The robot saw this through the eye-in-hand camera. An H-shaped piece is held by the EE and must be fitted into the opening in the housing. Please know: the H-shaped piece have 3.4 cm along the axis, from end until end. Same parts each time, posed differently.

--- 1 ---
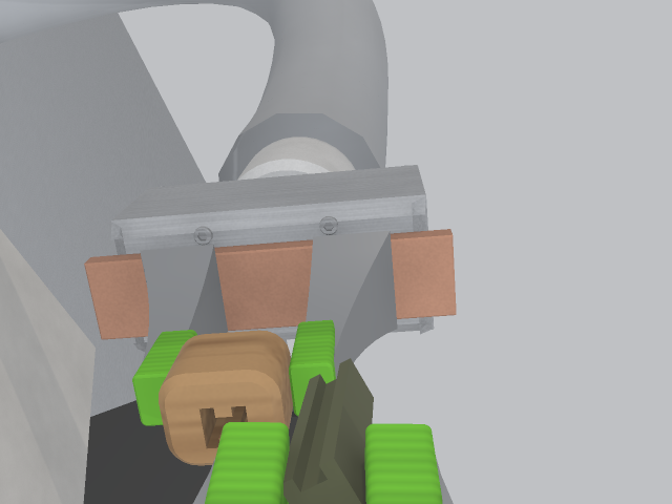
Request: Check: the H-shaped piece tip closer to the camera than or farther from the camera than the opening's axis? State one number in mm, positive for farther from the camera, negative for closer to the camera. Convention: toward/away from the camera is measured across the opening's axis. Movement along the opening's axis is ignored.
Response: -16.5

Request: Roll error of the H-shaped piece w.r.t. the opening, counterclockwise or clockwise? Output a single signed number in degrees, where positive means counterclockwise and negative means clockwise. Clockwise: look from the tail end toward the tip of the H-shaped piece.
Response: 25

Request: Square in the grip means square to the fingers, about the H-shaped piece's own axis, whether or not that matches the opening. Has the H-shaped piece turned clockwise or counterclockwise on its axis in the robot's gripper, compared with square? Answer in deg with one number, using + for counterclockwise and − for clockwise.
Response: 30

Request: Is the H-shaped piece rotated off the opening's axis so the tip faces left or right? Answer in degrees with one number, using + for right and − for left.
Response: 3

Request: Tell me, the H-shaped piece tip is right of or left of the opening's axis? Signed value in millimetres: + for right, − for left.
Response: 18.1

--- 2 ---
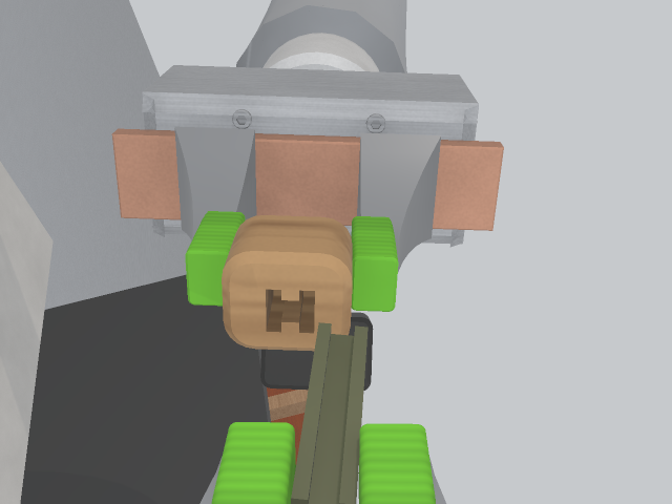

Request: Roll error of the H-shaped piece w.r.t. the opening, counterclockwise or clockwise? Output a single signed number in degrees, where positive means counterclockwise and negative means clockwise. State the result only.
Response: -2

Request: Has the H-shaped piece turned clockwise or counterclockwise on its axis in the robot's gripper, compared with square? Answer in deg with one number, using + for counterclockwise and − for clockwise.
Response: -3

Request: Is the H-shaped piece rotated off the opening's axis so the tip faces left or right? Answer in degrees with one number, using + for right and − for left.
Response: 3

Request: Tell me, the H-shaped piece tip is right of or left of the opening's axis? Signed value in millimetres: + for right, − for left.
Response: 9.0

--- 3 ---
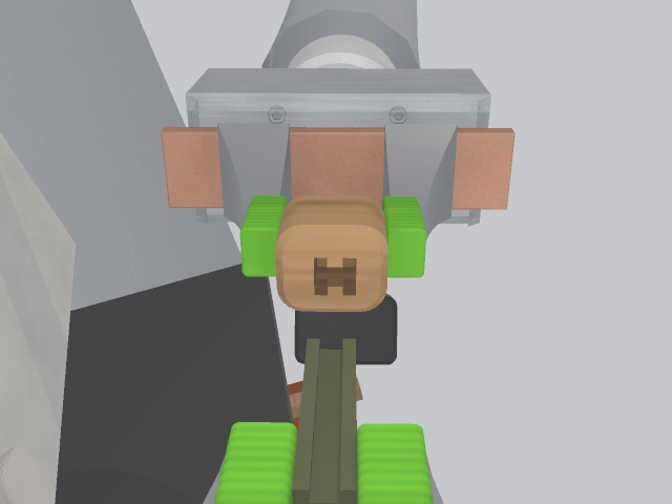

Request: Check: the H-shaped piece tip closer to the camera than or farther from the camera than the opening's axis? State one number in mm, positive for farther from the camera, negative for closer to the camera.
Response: 0.0

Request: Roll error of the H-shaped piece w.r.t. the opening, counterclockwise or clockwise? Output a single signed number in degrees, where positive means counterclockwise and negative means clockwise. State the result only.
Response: 0

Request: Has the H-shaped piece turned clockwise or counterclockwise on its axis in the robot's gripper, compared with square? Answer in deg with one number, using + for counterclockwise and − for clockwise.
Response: 0

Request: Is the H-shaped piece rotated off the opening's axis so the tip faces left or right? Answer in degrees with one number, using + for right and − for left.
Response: 0

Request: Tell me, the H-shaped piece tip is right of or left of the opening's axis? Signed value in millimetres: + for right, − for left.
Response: 0.0

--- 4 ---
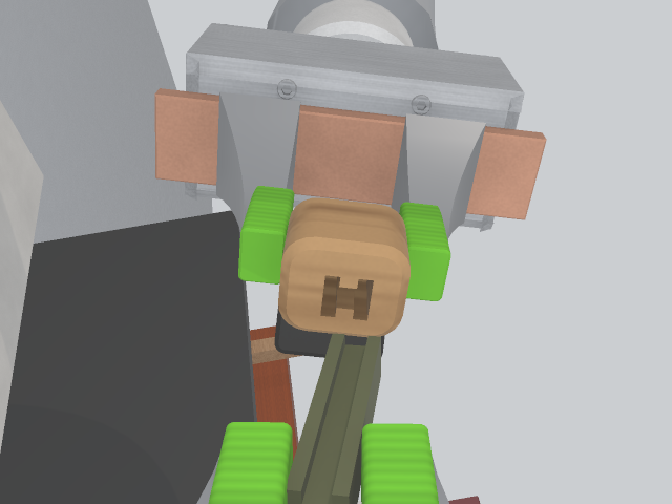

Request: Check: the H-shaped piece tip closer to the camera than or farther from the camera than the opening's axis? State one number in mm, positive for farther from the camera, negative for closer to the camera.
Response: 2.9

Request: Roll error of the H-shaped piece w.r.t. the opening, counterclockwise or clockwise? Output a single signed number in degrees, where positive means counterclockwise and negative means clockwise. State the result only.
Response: 8

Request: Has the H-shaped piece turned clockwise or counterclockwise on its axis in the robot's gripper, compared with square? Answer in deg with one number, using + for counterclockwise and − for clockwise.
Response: 2

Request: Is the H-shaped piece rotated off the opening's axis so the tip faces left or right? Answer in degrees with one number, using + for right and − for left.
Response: 8

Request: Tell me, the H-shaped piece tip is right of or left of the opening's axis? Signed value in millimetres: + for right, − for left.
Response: 1.9

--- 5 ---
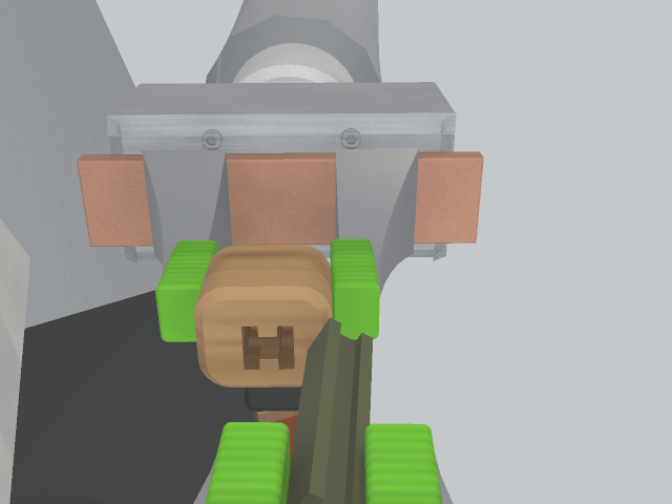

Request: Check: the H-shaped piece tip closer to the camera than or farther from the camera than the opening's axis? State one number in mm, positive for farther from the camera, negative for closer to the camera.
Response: -2.4

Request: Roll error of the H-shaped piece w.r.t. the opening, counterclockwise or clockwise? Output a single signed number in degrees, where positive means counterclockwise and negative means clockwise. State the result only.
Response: -28

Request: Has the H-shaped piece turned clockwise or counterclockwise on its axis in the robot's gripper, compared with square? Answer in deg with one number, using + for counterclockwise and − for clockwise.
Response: -28

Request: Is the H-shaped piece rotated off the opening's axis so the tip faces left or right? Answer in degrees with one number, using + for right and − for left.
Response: 5

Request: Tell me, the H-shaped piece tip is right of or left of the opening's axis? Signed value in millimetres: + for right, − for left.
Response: 11.6

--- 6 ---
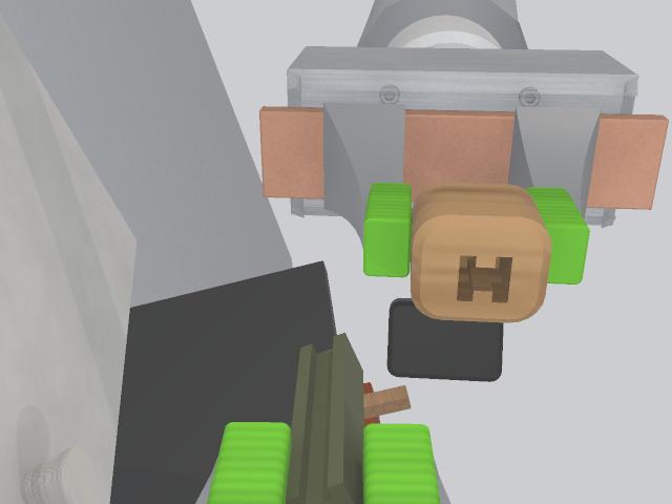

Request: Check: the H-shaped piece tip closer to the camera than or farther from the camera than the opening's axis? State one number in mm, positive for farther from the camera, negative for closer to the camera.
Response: 10.3

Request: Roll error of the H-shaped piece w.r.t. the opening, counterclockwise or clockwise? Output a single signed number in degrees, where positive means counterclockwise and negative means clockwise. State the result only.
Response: 22

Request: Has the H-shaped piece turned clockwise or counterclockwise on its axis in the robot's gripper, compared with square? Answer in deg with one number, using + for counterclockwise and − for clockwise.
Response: 22

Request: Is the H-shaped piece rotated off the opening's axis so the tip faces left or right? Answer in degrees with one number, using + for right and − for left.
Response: -4

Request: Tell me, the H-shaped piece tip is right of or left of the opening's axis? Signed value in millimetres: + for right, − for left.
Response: -24.7

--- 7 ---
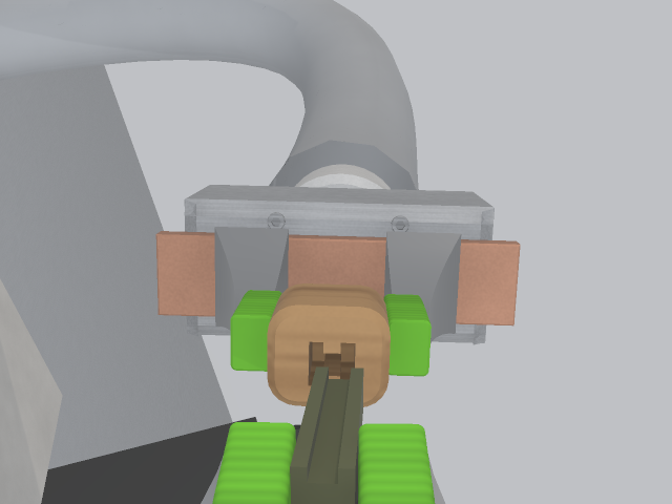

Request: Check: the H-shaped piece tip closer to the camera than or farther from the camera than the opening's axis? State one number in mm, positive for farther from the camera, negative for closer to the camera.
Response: -0.2

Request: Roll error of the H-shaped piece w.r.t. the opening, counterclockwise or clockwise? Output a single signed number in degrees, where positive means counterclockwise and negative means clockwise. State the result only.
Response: 1

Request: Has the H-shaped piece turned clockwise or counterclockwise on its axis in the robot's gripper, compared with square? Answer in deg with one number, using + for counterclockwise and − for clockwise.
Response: 0

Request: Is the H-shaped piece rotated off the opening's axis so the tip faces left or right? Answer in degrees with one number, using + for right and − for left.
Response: 2

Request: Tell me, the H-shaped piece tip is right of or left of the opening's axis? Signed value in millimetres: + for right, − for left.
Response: 1.7

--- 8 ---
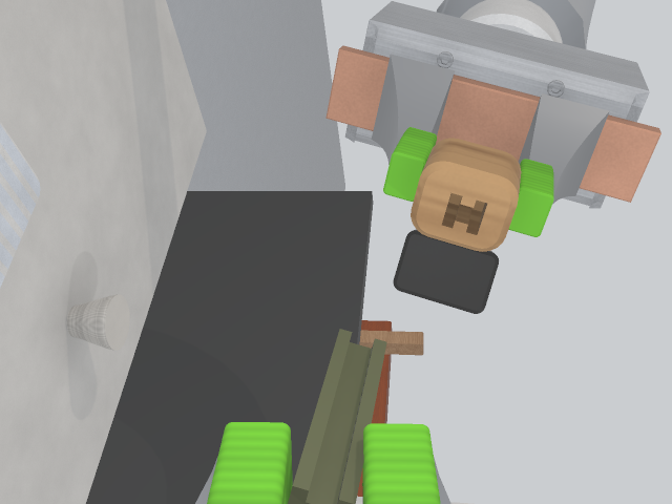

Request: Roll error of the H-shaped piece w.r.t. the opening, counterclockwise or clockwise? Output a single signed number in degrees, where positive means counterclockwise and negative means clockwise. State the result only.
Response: -1

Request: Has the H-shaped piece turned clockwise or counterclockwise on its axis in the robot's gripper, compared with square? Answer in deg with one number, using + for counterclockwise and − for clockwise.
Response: -12

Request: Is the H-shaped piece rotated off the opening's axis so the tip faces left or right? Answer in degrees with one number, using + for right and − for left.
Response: -5

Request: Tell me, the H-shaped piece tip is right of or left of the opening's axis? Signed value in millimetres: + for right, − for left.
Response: -10.8
